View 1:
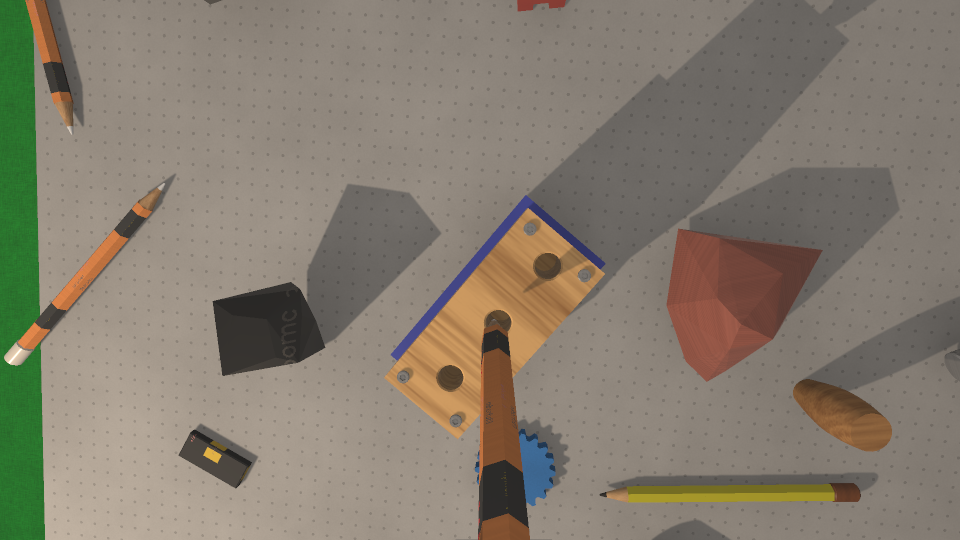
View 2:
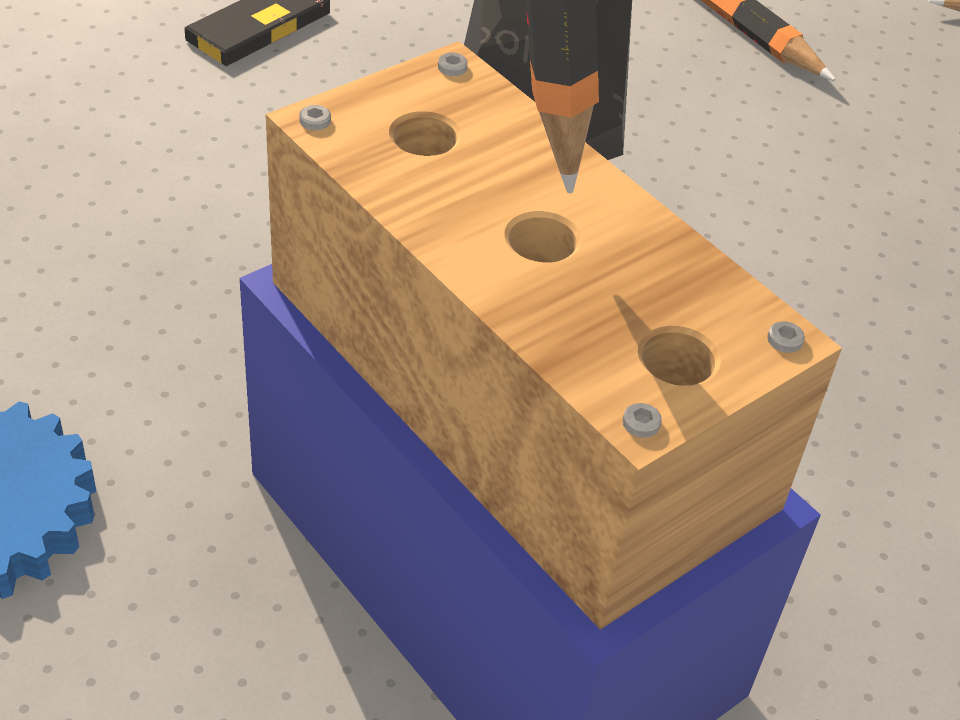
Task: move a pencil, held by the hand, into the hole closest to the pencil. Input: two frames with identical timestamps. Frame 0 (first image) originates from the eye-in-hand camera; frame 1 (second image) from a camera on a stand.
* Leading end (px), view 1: [493, 319]
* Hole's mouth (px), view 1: [498, 323]
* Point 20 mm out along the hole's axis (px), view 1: [496, 334]
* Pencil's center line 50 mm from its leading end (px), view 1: [496, 381]
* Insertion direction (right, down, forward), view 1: [0.06, -0.12, 0.99]
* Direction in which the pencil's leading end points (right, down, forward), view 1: [0.00, -0.26, 0.96]
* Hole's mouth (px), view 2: [543, 236]
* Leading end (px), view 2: [570, 191]
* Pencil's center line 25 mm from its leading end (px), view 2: [562, 42]
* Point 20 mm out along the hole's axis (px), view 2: [558, 123]
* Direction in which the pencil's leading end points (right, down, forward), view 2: [0.08, 0.67, 0.74]
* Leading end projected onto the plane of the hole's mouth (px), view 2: [563, 233]
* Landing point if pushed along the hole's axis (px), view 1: [494, 315]

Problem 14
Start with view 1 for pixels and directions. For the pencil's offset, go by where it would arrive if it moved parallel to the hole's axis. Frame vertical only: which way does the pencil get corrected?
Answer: Toward the bottom

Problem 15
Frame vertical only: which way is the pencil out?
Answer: Toward the top

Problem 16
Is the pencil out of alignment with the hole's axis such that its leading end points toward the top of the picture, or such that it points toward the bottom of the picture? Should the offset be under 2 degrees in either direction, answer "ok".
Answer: Up

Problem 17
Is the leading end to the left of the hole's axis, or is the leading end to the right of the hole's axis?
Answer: Left

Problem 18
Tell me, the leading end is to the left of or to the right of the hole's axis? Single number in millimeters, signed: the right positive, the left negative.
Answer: -1.4

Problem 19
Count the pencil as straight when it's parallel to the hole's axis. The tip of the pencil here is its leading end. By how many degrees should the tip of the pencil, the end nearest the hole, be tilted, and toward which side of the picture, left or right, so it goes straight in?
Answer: 3.3° to the right

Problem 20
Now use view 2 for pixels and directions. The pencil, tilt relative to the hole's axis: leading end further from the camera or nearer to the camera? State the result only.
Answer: Further

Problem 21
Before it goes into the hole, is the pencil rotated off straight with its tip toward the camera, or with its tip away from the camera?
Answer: It's rotated with its tip away from the camera.
